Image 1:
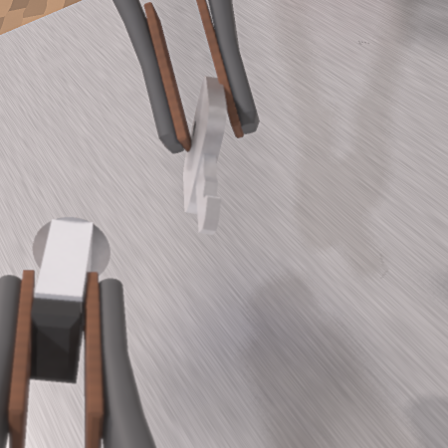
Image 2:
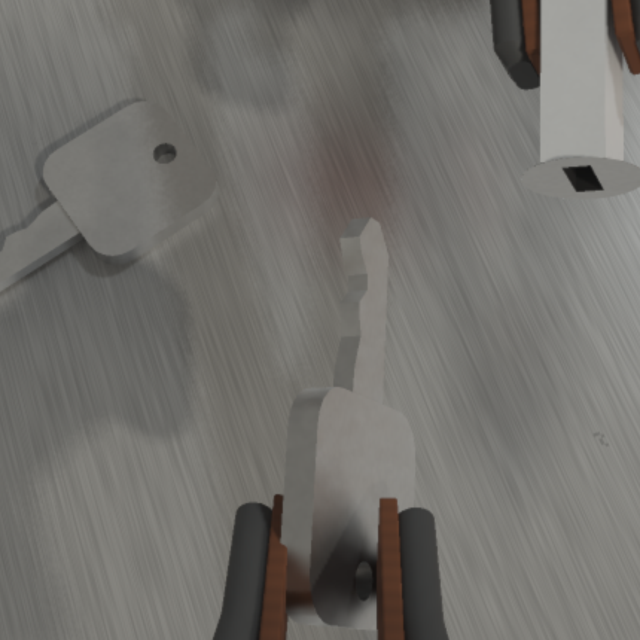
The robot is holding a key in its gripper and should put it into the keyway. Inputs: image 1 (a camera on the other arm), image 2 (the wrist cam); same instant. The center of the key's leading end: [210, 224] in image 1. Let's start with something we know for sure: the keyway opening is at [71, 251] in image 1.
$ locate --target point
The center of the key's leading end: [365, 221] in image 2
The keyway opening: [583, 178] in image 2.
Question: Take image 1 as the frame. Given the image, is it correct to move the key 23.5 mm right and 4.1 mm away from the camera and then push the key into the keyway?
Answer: No. That move goes the wrong way. Turn the key 7° clockwise, as seen from its rear end. Shift the key 23.5 mm left and 4.1 mm away from the camera. Then slide it straight in.

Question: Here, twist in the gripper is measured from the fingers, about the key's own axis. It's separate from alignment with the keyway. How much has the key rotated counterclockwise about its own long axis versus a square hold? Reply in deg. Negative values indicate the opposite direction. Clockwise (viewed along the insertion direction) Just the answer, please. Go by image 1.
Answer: 28
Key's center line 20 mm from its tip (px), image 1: [205, 171]
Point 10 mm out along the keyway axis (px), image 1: [76, 221]
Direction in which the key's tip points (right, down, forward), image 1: [-0.11, 0.40, -0.91]
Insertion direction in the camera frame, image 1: [-0.11, 0.40, -0.91]
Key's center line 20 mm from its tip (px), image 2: [357, 397]
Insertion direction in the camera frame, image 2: [0.05, -0.96, 0.28]
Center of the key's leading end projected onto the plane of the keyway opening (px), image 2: [367, 181]
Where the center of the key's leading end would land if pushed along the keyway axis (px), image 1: [211, 239]
